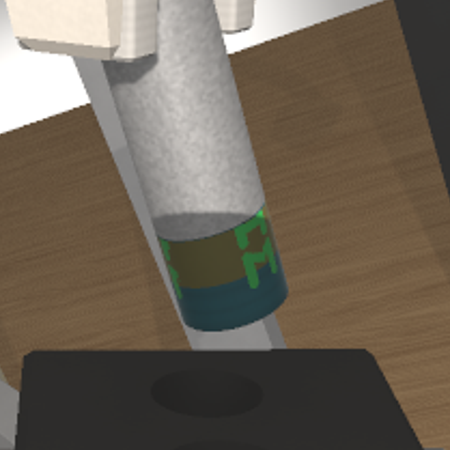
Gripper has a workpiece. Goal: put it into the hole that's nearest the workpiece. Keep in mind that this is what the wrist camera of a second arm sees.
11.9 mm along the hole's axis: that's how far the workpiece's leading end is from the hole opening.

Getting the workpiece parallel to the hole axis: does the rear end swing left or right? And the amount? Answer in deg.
Right, 18 degrees

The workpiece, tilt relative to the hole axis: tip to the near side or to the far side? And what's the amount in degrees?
Far side, 6 degrees

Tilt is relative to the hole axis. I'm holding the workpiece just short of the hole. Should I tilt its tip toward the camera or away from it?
Toward the camera.

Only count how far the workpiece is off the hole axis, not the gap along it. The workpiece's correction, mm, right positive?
-3.1 mm

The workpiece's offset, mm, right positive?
3.1 mm

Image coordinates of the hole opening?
(206, 392)

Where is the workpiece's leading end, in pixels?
(235, 305)

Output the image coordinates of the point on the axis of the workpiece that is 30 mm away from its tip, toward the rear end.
(172, 85)

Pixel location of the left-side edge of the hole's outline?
(150, 389)

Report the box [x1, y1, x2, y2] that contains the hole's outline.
[150, 369, 263, 417]

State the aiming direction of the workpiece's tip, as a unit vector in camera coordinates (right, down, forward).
[0.32, 0.81, 0.50]

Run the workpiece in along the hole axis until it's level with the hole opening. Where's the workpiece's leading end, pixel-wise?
(230, 387)

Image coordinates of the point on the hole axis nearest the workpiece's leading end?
(211, 309)
